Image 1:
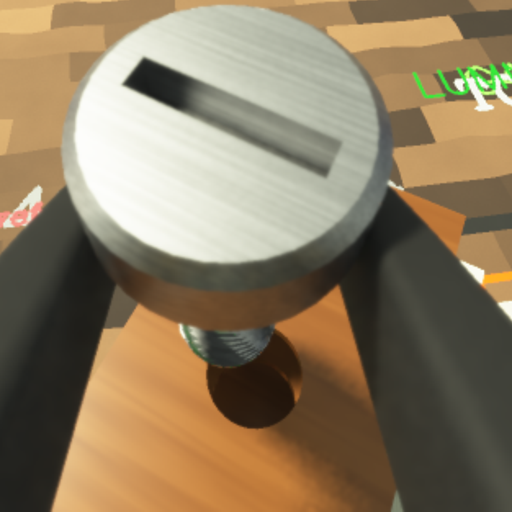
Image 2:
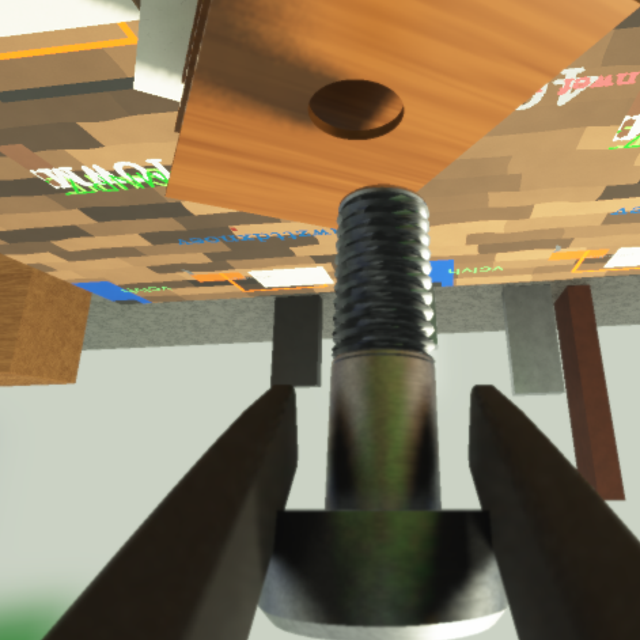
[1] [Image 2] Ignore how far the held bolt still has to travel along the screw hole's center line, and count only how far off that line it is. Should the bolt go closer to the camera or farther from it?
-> Closer
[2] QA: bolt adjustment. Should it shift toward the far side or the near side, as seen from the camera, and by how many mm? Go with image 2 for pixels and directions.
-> Near side, 3 mm
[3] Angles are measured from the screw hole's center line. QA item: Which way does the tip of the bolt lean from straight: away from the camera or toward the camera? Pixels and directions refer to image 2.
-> The tip leans 6° away from the camera.
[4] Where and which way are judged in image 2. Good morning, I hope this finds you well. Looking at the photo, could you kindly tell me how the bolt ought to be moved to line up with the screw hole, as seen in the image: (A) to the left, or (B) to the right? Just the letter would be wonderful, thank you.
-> A
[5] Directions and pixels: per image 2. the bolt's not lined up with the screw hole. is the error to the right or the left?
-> to the right
